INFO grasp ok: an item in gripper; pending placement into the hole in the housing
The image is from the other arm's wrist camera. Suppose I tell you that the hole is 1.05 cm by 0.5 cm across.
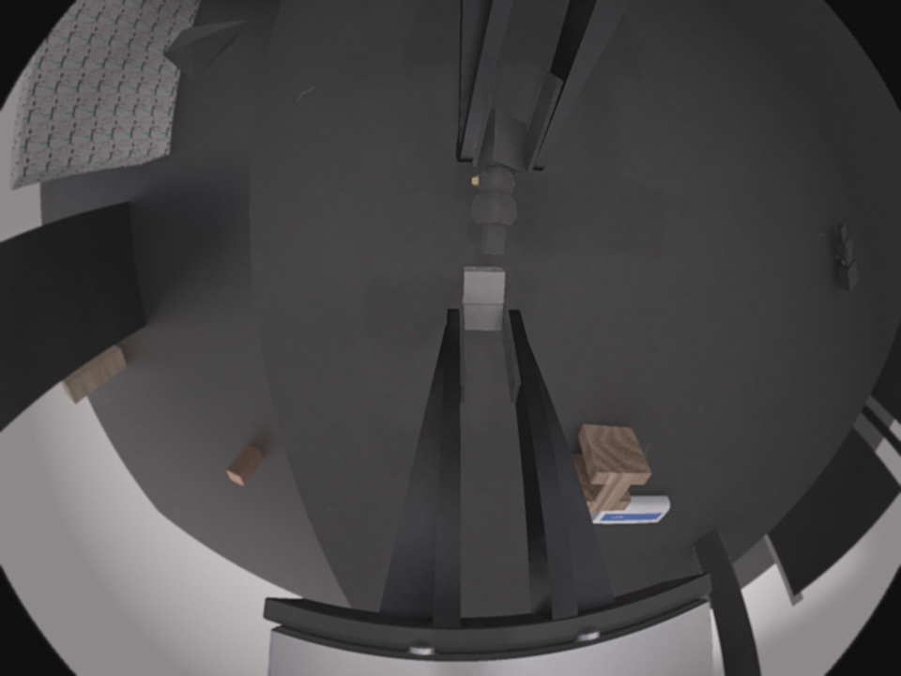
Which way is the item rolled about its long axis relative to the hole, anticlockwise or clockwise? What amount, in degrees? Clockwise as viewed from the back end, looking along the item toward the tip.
39° anticlockwise
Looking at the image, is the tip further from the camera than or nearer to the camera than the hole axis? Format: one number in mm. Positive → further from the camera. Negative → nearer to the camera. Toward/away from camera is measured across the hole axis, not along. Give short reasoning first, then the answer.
Tip at [490, 253], hole at [483, 269]
Gap along the axis ≈ 6.7 mm
Pushed straight in, it lands at [490, 271]
Its miss has a component of 1.4 px nearer to the camera
Scale that way ≈ 0.53 px/mm
Offset = 1.4 / 0.53 = 2.6 mm
So: -2.6
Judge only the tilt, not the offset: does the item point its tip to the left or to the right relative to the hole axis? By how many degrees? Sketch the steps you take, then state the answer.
Tip at [490, 253]
50 mm back along its center line: [499, 129]
If it were straight, that would be at [492, 122]
The difference has a component of 7.5 px to the right
At about 2.69 px/mm, that's 7.5 / 2.69 = 2.8 mm
Its back end leans asin(2.8 / 50) = 3° that way, so its tip points to the left
So: 3° left
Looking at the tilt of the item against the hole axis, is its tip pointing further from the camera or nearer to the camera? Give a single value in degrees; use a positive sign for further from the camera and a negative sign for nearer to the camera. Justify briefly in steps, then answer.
If it were straight, the item would be seen about 81° from end-on
It's seen about 91° from end-on
Its back end leans 91 - 81 = 10° further from the camera, so its tip points nearer to the camera
So: -10
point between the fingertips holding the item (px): [498, 163]
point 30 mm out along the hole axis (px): [485, 191]
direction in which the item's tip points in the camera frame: [-0.08, 0.96, 0.26]
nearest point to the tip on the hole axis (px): [484, 252]
